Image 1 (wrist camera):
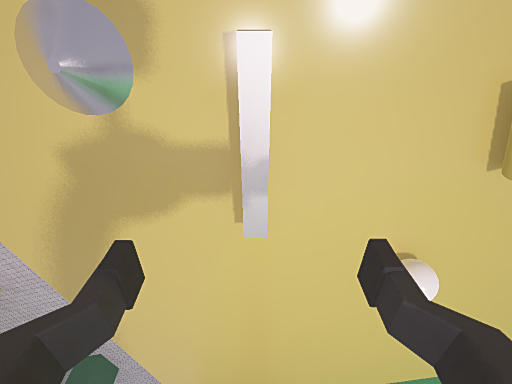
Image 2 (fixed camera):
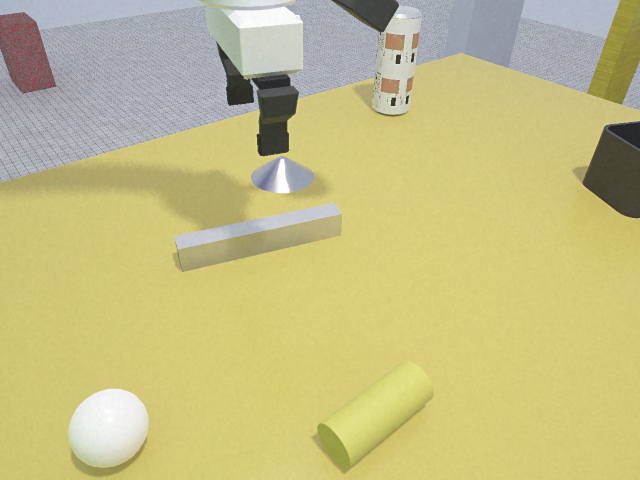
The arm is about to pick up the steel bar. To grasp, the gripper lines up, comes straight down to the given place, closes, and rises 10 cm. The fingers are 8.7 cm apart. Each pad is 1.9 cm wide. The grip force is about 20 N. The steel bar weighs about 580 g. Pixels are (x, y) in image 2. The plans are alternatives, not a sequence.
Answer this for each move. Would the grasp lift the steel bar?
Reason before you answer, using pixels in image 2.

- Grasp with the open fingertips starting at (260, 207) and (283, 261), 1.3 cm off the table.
Way in: clear.
The fingers overlap it by 1.2 cm from their tips.
Width at the pads: 2.0 cm
Once gripped, the pads press on it head-on.
Weight: about 580 g
Center of mass: (261, 235), 0.9 cm horizontally from the middle of where it's gripped
The pads can hold that.
Answer: Yes.

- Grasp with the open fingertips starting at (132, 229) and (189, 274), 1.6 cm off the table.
Way in: clear.
The fingers overlap it by 0.9 cm from their tips.
They only catch its edge, so the first finger pushes it aside.
Answer: No.
